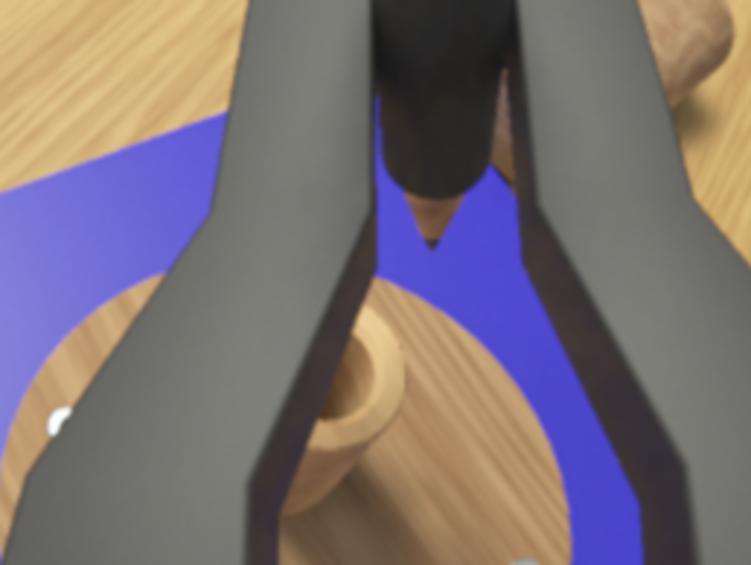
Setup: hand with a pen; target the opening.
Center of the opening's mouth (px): (323, 366)
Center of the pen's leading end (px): (431, 247)
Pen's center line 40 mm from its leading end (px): (440, 48)
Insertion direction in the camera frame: [-0.30, 0.62, 0.73]
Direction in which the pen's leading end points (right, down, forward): [0.00, 0.56, 0.83]
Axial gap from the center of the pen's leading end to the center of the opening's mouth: 13.6 mm
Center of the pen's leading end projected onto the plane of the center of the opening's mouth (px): (396, 298)
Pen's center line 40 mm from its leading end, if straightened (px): (580, 23)
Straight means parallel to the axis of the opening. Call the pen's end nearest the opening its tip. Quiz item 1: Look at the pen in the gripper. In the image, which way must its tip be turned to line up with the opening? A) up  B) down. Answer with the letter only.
B
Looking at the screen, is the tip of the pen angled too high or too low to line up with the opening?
Too high
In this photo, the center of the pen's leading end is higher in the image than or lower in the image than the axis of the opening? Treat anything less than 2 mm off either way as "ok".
Higher
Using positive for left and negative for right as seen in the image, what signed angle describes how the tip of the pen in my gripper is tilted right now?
-17.5°
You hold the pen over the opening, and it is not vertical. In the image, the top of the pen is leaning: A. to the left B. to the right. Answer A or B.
A
